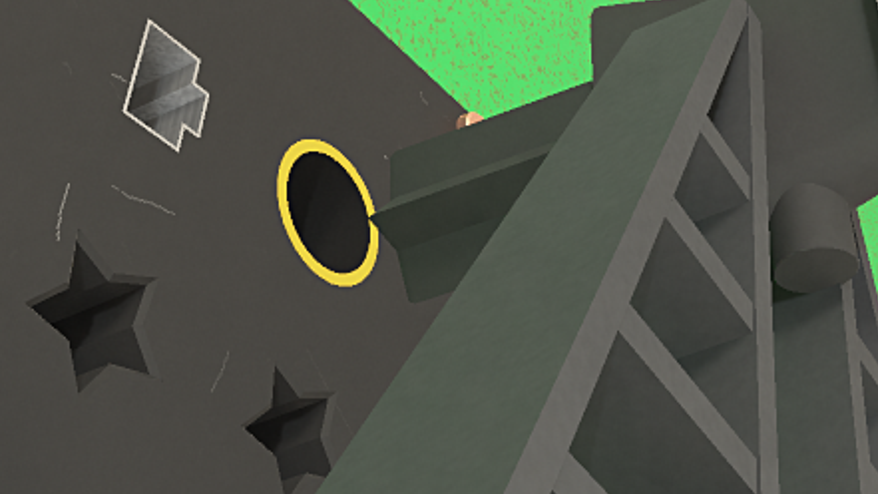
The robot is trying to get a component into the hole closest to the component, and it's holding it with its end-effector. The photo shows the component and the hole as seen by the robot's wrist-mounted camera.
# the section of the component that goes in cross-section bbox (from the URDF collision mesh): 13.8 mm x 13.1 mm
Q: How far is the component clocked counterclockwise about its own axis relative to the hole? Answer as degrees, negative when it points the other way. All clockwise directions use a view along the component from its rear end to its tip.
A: 2

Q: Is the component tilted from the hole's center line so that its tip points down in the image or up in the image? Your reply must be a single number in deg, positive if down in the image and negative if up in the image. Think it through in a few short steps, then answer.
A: Tip at (412, 232)
30 mm back along its center line: (725, 124)
If it were straight, that would be at (717, 113)
The difference has a component of 13.6 px down in the image
At about 12.22 px/mm, that's 13.6 / 12.22 = 1.1 mm
Its rear end leans asin(1.1 / 30) = 2° that way, so its tip points up in the image
Answer: -2

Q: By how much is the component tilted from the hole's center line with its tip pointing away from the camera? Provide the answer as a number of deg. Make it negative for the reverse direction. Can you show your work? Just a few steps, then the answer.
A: If it were straight, the component would be seen about 59° from end-on
It's seen about 62° from end-on
Its rear end leans 62 - 59 = 3° away from the camera, so its tip points towards the camera
Answer: -3

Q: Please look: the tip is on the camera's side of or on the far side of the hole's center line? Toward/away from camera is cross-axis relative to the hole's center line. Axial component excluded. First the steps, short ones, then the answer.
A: Tip at (412, 232), hole at (102, 317)
Gap along the axis ≈ 30.6 mm
Pushed straight in, it lands at (140, 339)
Its miss has a component of 28.2 px away from the camera
Scale that way ≈ 8.1 px/mm
Offset = 28.2 / 8.1 = 3.5 mm
Answer: Far side
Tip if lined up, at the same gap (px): (379, 207)
